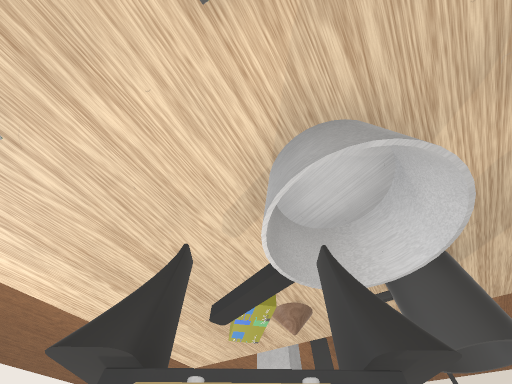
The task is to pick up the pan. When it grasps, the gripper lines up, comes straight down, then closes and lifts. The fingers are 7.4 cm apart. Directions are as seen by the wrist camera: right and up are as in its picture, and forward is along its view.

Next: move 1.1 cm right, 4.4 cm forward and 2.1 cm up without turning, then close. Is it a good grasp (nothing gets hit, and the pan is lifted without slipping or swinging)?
Yes.

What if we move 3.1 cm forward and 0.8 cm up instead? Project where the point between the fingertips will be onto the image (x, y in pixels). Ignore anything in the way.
(255, 229)

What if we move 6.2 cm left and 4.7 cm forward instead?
(178, 236)
